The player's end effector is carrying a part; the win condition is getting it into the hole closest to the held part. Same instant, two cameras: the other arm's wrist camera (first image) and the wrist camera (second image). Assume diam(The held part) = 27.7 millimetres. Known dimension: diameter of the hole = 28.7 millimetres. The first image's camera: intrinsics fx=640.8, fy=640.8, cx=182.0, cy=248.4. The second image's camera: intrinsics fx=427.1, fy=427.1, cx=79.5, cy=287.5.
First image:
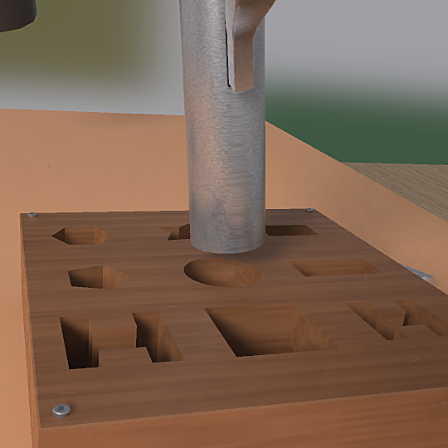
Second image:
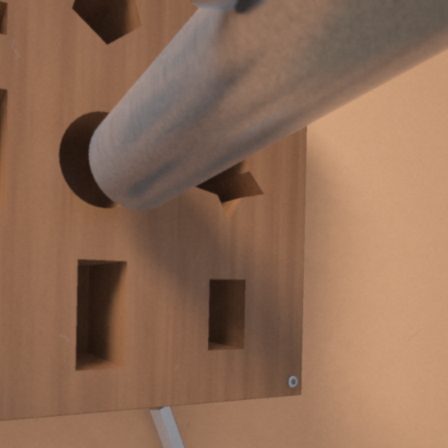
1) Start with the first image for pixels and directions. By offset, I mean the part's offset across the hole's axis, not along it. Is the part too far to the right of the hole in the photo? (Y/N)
Y
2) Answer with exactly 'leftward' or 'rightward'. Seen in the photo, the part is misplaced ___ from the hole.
rightward
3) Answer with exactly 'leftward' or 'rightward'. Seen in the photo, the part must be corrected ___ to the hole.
leftward
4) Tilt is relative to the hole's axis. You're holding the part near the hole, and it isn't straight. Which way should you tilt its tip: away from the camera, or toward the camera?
toward
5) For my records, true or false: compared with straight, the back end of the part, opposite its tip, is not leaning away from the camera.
True
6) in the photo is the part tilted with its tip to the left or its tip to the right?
right
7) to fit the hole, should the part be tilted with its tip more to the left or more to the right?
left
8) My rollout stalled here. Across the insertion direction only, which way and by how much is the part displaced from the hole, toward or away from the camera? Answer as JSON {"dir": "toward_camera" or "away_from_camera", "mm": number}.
{"dir": "away_from_camera", "mm": 5}
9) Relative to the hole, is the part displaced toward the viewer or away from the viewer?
Away from the viewer
